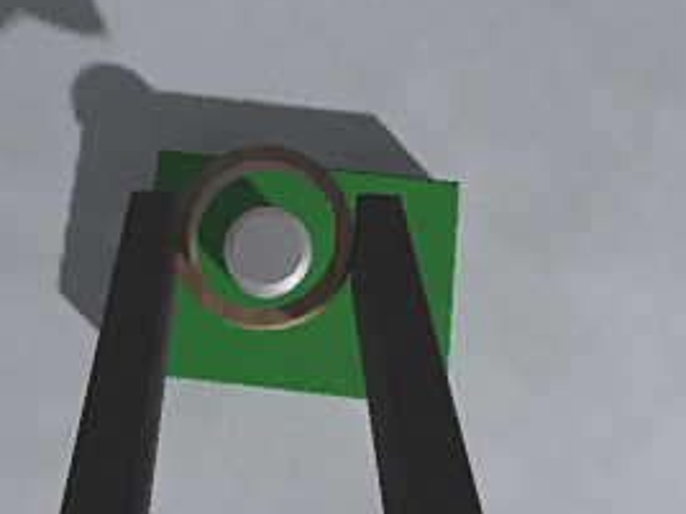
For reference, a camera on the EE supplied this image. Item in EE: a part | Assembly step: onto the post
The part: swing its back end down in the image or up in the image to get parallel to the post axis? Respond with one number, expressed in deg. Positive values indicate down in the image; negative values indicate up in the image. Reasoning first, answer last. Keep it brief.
Leading end at [266, 240]
10 mm back along its center line: [258, 230]
If it were straight, that would be at [267, 234]
The difference has a component of 4.4 px up in the image
At about 5.29 px/mm, that's 4.4 / 5.29 = 0.8 mm
Its back end leans asin(0.8 / 10) = 5° that way, so its leading end points down in the image
Answer: 5

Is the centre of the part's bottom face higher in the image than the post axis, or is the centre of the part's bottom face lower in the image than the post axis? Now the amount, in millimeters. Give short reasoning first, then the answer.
Leading end at [266, 240], post at [267, 249]
Gap along the axis ≈ 22.6 mm
Pushed straight on, it lands at [264, 251]
Its miss has a component of 2.5 px down in the image
Scale that way ≈ 4.55 px/mm
Offset = 2.5 / 4.55 = 0.5 mm
Answer: Lower, 0.5 mm

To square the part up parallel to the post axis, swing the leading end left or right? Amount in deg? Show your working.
Leading end at [266, 240]
10 mm back along its center line: [258, 230]
If it were straight, that would be at [267, 234]
The difference has a component of 9.2 px left
At about 5.3 px/mm, that's 9.2 / 5.3 = 1.7 mm
Its back end leans asin(1.7 / 10) = 10° that way, so its leading end points right
Answer: Left, 10°

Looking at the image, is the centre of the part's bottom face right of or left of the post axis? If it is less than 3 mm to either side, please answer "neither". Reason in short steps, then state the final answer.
Leading end at [266, 240], post at [267, 249]
Gap along the axis ≈ 22.6 mm
Pushed straight on, it lands at [264, 251]
Its miss has a component of 3.5 px left
Scale that way ≈ 4.53 px/mm
Offset = 3.5 / 4.53 = 0.8 mm
Answer: neither
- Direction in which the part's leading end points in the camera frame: [0.18, 0.32, 0.93]
